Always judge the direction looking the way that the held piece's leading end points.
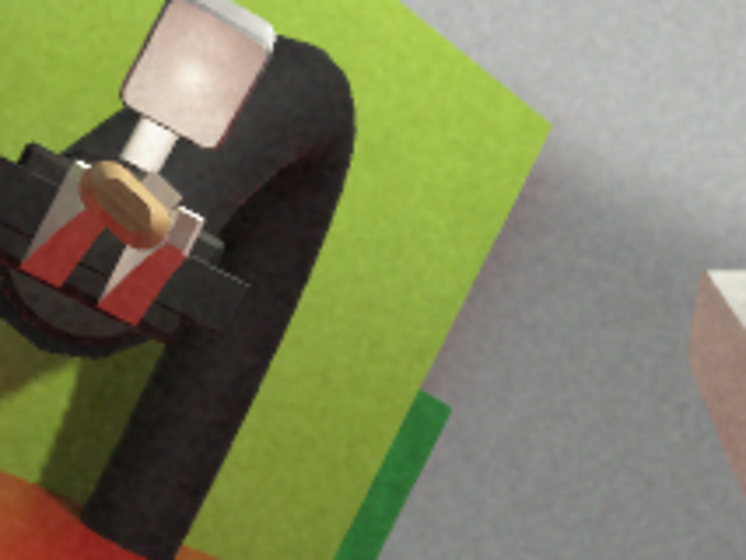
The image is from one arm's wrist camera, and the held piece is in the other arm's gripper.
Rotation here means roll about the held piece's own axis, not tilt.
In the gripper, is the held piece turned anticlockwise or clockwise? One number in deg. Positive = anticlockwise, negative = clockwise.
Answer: 16
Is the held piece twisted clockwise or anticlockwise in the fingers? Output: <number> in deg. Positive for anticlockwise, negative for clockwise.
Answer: 16
